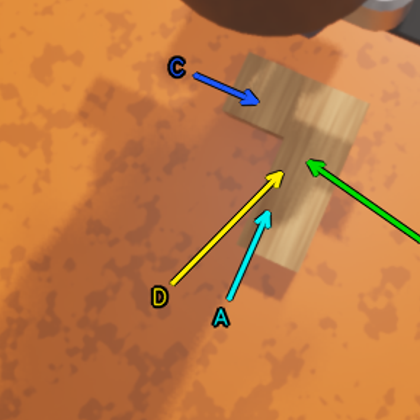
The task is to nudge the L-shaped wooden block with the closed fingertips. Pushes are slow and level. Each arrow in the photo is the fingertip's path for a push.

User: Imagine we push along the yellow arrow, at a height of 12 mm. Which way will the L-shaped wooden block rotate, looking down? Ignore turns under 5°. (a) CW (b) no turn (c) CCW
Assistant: c
